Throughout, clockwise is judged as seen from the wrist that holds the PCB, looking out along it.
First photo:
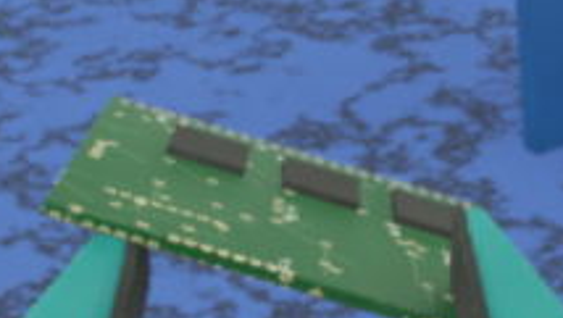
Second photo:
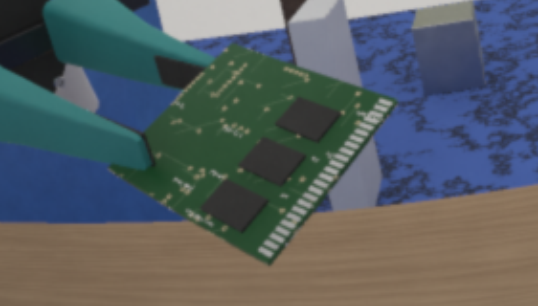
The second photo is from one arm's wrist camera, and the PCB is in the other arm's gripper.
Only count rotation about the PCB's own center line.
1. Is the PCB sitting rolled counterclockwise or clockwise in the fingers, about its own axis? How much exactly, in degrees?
clockwise, 17°
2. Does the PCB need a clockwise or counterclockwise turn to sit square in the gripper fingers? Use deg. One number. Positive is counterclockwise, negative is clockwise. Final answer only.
17
